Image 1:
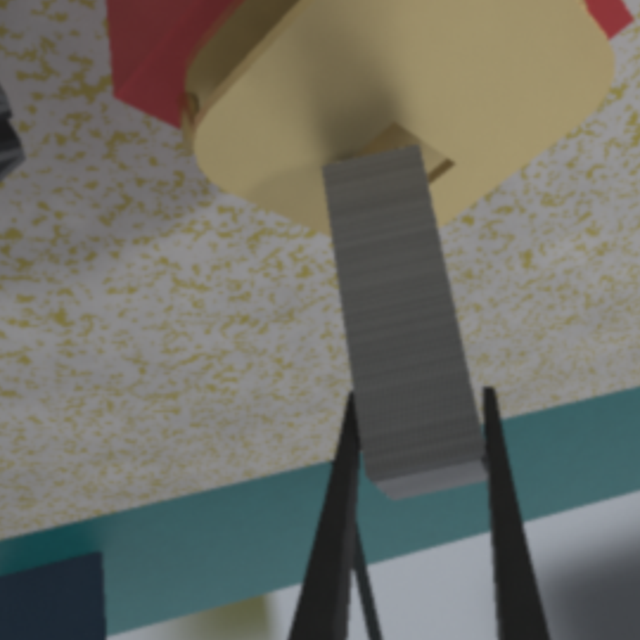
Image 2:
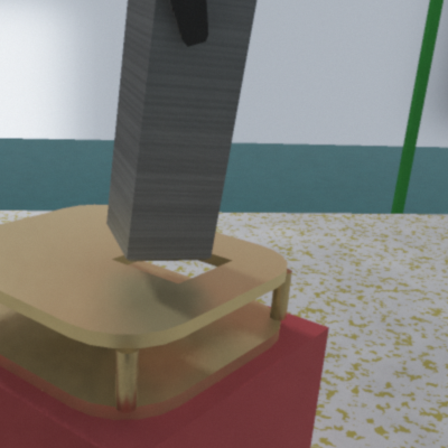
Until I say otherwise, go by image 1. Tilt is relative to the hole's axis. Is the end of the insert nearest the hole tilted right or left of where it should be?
right
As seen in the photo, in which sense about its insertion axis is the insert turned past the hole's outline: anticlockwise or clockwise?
clockwise
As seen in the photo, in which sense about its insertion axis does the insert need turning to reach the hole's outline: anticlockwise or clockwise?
anticlockwise
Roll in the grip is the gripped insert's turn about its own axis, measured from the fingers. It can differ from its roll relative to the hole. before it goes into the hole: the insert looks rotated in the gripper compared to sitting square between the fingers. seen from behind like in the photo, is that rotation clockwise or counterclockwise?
counterclockwise
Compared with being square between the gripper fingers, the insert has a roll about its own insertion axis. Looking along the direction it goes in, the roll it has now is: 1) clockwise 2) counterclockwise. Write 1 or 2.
2
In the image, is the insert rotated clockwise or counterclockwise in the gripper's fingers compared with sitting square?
counterclockwise
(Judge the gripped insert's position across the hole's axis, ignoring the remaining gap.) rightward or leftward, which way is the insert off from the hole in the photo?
leftward
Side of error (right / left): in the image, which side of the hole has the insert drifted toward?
Left
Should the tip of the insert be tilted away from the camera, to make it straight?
Yes
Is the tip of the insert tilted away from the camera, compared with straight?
No
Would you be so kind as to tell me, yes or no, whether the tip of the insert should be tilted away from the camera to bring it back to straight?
Yes
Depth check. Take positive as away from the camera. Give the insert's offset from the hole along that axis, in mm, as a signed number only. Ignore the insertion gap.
-6.1
